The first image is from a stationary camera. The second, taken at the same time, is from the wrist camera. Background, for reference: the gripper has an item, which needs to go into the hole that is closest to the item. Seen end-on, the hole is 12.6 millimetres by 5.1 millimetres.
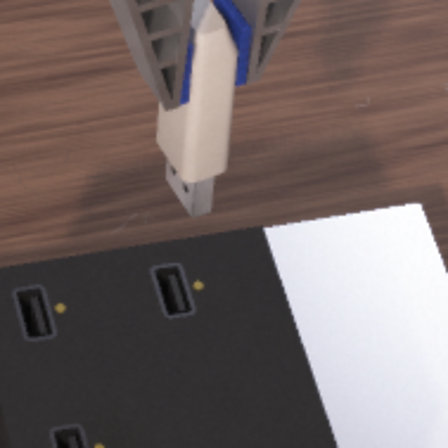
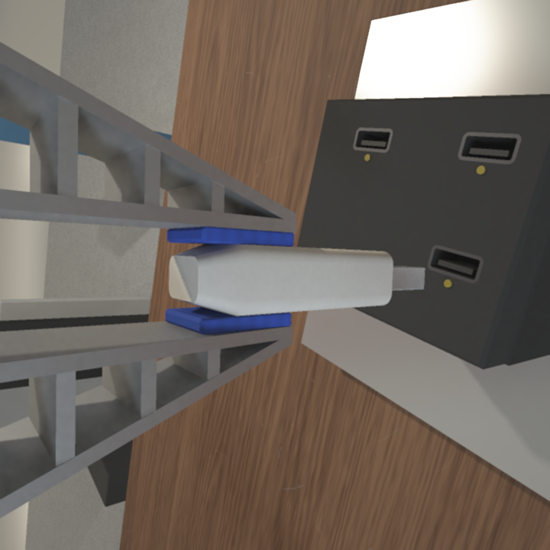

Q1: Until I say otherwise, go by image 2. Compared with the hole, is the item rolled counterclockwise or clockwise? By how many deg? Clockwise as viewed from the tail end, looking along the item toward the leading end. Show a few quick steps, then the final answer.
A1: Across its leading end, its midline runs from [399, 287] to [400, 266]
Matched to the hole, that would run from [397, 286] to [402, 266]
So it's rolled about 13° counterclockwise
So: 13 degrees counterclockwise
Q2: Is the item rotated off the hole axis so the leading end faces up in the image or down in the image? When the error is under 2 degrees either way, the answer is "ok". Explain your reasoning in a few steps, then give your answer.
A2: Leading end at [400, 276]
50 mm back along its center line: [187, 278]
If it were straight, that would be at [188, 272]
The difference has a component of 5.7 px down in the image
At about 7.05 px/mm, that's 5.7 / 7.05 = 0.8 mm
Its tail end leans asin(0.8 / 50) = 1° that way, so its leading end points up in the image
So: ok
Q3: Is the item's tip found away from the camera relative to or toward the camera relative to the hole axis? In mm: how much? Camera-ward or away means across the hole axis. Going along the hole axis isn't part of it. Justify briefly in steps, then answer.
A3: Image 2: leading end at [400, 276], hole at [454, 263]
Image 1: leading end at [188, 195], hole at [173, 290]
Let g be the gap along the axis, d the offset away from image 2's camera, and s the offset downward in image 2
s ≈ 3.5 mm
In image 2 it looks 10.5 mm out along the axis: 0.48 g + 0.88 d - 0.03 s = 10.5
In image 1 it looks 19.2 mm out along the axis: 0.64 g - 0.67 d + 0.38 s = 19.2
Solving: g = 25.8 mm, d = -2.0 mm
So: 2.0 mm toward
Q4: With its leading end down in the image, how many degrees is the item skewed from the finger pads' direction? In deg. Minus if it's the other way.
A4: 0
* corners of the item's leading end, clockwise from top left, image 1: [164, 178], [184, 171], [212, 212], [191, 219]
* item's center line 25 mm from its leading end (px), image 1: [195, 109]
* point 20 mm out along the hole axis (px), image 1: [176, 226]
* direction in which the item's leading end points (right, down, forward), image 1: [-0.07, 0.68, 0.73]
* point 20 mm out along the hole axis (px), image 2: [408, 260]
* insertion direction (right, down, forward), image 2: [0.78, 0.01, 0.62]
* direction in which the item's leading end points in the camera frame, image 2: [0.78, 0.00, 0.62]
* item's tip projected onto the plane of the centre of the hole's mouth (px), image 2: [461, 277]
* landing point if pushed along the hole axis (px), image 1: [183, 277]
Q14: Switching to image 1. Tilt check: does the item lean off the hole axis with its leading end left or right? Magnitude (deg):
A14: 1 degree left
